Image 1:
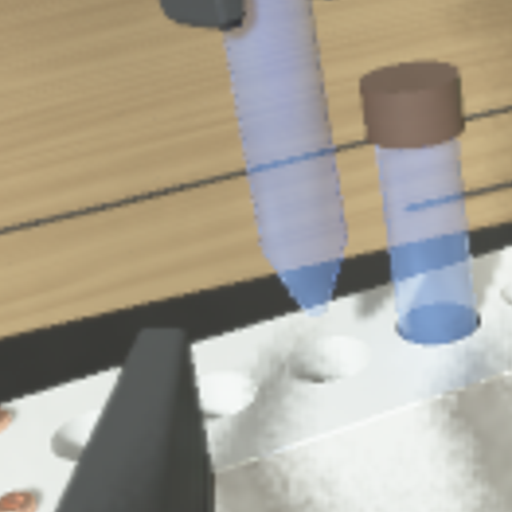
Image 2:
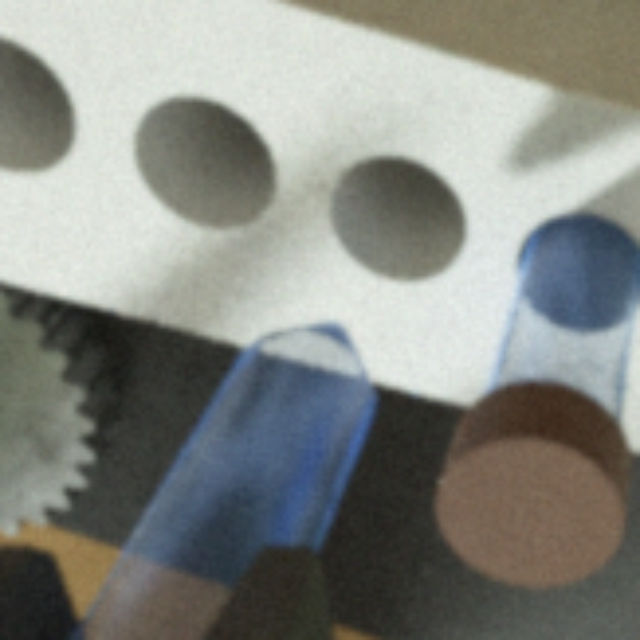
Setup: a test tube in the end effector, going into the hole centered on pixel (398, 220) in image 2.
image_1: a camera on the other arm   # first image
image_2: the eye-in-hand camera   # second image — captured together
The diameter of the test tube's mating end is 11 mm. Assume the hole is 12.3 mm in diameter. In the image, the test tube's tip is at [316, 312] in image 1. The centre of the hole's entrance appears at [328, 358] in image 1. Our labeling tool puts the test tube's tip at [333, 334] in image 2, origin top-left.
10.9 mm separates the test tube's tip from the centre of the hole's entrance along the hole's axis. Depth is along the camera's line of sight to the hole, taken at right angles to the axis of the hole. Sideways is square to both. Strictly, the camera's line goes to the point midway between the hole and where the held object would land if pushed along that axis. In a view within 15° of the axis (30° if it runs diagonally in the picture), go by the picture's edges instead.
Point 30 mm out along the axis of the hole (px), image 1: [294, 155]
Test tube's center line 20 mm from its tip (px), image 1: [291, 166]
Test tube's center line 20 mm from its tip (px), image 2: [271, 459]
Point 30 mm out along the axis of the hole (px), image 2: [312, 401]
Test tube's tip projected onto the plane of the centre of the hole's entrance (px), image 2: [362, 275]
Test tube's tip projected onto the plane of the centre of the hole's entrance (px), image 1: [329, 384]

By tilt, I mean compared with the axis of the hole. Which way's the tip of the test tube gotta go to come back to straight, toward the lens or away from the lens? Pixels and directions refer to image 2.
Toward

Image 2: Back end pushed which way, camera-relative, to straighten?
Away from the camera.

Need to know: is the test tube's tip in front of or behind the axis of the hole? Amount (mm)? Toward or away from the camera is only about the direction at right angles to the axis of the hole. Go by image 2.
Behind, 6.7 mm

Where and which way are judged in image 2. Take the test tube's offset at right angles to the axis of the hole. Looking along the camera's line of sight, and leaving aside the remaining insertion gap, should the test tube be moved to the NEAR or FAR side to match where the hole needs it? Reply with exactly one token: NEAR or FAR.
NEAR

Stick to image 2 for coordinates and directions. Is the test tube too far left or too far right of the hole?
left
